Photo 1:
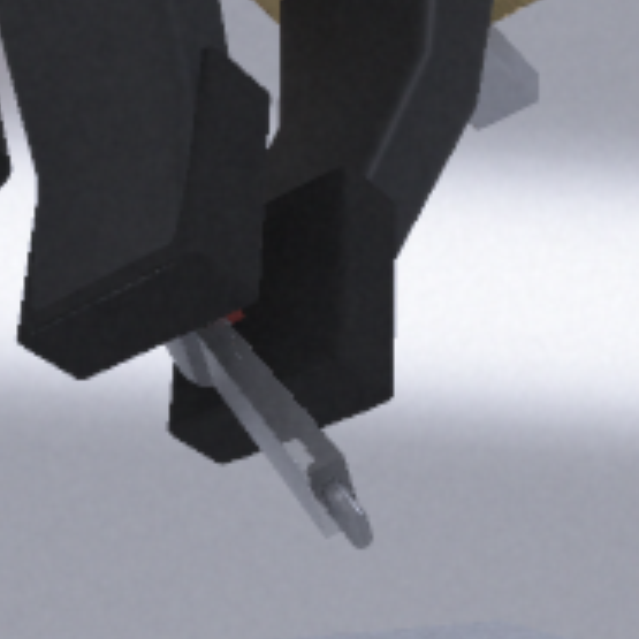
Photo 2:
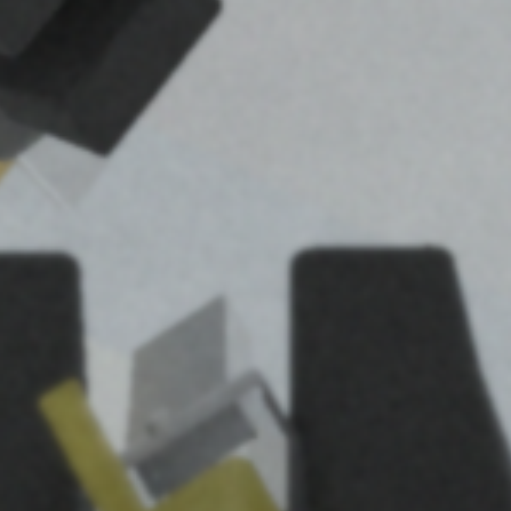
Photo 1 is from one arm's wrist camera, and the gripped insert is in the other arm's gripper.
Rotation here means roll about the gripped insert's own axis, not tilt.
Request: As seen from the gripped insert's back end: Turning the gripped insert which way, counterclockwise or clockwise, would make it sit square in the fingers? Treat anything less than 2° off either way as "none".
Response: clockwise
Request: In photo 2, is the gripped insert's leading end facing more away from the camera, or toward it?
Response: away
